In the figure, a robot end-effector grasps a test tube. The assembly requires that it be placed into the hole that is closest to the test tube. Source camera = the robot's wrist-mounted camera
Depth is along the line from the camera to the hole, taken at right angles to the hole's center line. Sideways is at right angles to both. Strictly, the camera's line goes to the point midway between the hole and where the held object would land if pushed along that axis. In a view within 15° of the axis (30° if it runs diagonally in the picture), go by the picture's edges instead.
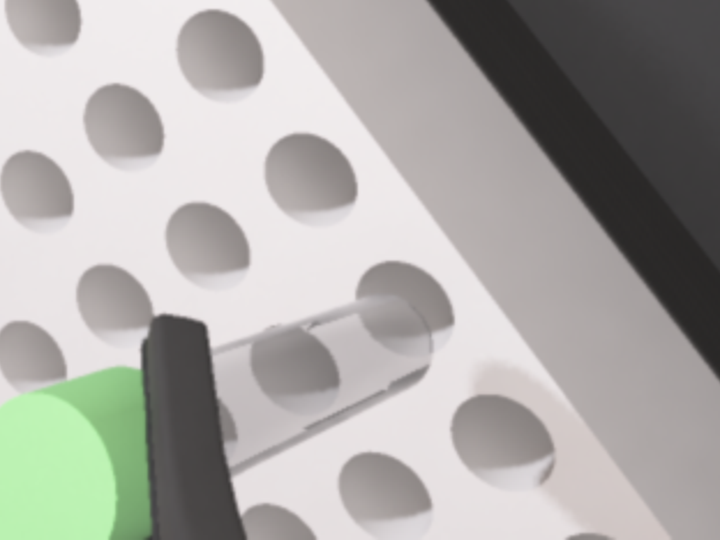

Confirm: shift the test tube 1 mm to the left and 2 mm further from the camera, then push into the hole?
Not yet. Tilt the test tube's rear end 11.8° to the right and 13.9° further from the camera, pivoting on its leading end. Then make that move, and guide it straight in.

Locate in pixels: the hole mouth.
(403, 309)

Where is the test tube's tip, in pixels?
(390, 341)

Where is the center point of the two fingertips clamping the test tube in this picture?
(149, 418)

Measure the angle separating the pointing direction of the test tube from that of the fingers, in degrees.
42.7°

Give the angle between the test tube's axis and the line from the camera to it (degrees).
23.4°

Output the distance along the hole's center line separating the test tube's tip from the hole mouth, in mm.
12 mm

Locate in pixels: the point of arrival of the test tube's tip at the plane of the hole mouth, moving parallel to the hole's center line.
(415, 304)

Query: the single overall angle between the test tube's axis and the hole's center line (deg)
18.2°
